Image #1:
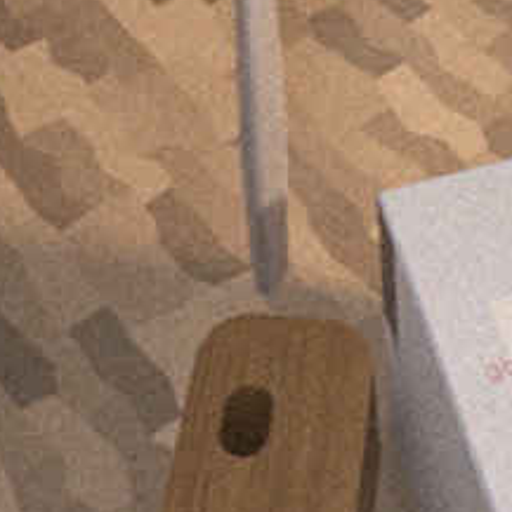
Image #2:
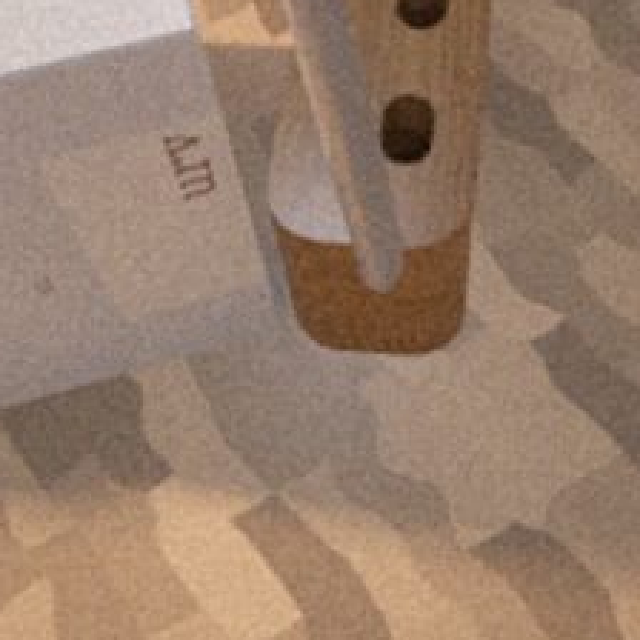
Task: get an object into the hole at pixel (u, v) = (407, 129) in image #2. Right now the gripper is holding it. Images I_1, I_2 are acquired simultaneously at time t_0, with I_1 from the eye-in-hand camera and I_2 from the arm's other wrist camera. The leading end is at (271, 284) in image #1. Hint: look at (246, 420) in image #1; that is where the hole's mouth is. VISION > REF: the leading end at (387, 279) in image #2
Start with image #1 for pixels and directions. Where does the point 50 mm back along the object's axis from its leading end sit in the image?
(262, 125)
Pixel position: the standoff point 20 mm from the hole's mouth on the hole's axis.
(223, 366)
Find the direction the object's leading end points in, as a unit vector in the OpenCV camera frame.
[-0.11, 0.31, 0.94]
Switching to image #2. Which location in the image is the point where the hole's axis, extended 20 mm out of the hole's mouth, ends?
(404, 41)
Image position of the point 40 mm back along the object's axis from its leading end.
(332, 69)
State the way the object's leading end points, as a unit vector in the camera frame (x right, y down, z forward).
[0.14, 0.56, 0.82]
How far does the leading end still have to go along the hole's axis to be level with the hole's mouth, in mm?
0 mm
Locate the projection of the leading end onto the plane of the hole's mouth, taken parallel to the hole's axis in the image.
(388, 281)
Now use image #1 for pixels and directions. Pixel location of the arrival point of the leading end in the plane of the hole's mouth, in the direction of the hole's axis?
(272, 285)
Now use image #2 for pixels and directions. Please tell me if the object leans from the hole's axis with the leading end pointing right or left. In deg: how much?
Right, 6.6°
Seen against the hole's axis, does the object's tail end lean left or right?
Left
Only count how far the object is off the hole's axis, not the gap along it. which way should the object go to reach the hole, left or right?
right
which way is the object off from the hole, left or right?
left
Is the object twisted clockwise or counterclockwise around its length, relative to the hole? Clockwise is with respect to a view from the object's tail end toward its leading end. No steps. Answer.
Clockwise
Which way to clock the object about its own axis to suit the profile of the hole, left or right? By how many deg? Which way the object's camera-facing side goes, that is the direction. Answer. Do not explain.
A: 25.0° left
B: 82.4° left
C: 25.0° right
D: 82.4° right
C
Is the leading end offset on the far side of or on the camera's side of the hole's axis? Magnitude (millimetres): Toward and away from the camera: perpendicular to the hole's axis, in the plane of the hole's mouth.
Camera's side, 25 mm
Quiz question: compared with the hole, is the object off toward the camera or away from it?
Toward it
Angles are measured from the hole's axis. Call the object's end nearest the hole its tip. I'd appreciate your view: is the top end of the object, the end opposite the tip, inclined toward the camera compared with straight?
No
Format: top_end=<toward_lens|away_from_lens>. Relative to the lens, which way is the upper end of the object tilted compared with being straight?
top_end=away_from_lens
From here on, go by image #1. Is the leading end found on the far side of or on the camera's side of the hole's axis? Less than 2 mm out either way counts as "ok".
Far side
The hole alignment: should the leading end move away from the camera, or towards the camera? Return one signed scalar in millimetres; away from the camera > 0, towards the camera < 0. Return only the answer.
-23
